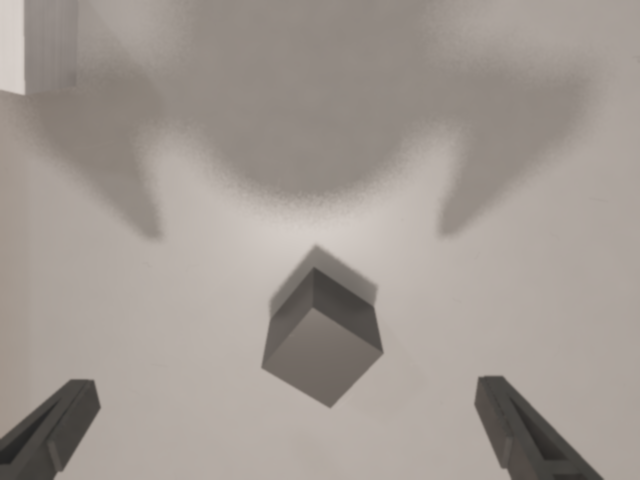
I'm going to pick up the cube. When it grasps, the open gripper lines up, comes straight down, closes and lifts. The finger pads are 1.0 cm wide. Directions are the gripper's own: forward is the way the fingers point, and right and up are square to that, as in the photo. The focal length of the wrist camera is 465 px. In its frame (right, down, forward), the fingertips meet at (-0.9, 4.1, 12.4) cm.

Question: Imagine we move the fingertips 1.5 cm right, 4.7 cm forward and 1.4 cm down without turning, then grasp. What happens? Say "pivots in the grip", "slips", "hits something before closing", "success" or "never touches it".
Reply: success

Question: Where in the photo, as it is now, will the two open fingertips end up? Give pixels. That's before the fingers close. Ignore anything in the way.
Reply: (202, 335) and (473, 333)

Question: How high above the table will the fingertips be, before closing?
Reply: 1.9 cm

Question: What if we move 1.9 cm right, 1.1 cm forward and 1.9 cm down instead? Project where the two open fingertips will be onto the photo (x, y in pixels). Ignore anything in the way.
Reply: (188, 416) and (520, 413)

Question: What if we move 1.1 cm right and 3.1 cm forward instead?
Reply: (174, 327) and (480, 324)
